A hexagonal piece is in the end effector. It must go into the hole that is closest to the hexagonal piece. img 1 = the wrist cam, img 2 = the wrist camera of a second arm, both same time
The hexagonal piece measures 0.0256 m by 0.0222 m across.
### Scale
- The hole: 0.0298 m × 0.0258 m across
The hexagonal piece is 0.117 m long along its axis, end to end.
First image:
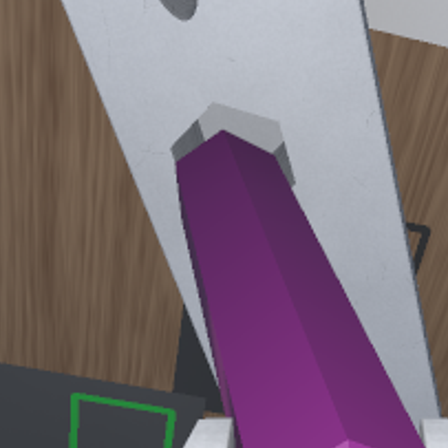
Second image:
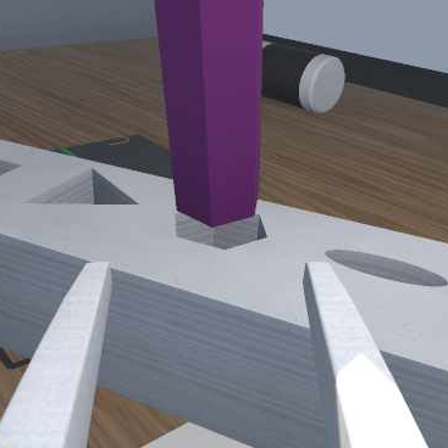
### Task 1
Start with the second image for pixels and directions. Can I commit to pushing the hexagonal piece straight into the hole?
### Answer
No. Swing the hexagonal piece's back end 5° to the right and 12° further from the camera, pivoting on its tip. Turn it 13° anticlockwise, as seen from its back end. Shift the hexagonal piece 2.2 mm nearer to the camera. Then slide it straight in.
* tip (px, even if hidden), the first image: [226, 185]
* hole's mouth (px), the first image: [233, 166]
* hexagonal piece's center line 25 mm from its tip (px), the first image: [242, 228]
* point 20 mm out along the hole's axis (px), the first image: [226, 204]
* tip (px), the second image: [218, 203]
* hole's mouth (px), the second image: [219, 225]
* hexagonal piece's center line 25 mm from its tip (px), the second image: [215, 124]
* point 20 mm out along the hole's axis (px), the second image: [224, 159]
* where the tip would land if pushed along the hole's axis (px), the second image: [217, 221]
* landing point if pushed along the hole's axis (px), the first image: [228, 174]
